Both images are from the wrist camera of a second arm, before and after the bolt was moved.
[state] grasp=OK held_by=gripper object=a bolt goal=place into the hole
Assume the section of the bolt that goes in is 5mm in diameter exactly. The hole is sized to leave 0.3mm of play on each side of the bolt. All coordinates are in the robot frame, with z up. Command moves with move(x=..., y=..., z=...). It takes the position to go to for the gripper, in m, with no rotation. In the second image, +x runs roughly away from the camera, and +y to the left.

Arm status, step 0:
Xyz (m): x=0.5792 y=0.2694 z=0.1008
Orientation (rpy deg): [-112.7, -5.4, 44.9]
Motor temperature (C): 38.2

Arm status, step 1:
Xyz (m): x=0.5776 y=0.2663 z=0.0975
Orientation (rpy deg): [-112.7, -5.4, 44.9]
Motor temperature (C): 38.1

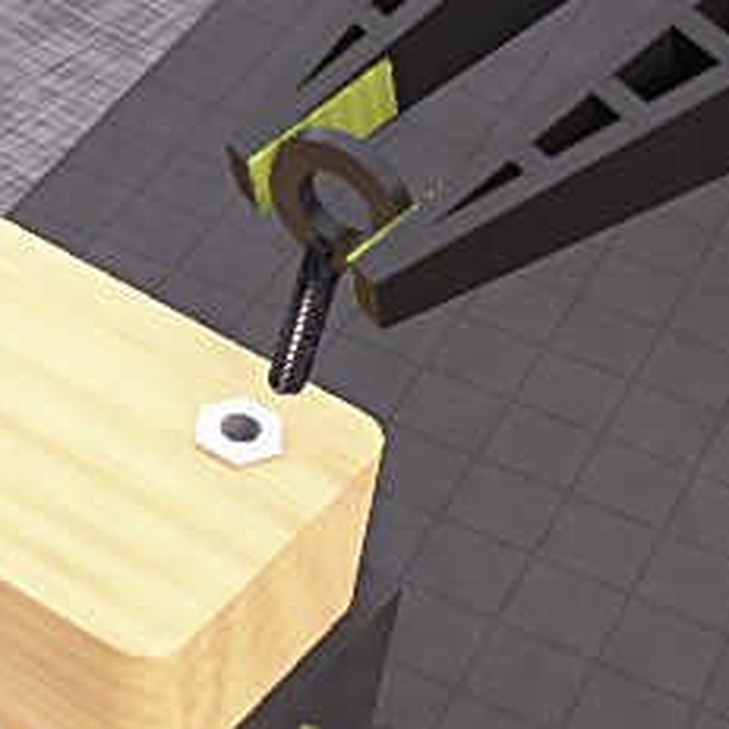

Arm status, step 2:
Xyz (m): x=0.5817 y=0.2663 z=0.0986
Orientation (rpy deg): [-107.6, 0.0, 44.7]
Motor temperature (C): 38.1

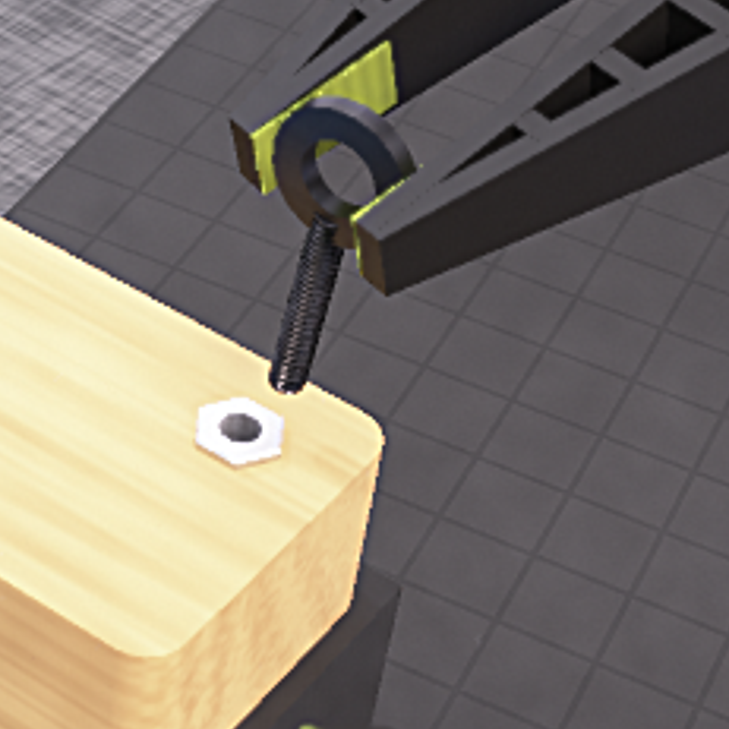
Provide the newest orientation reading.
[-107.6, 0.0, 44.7]
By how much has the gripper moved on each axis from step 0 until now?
x=0.0025 y=-0.0031 z=-0.0022
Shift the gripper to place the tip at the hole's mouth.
move(x=0.5770, y=0.2712, z=0.0940)
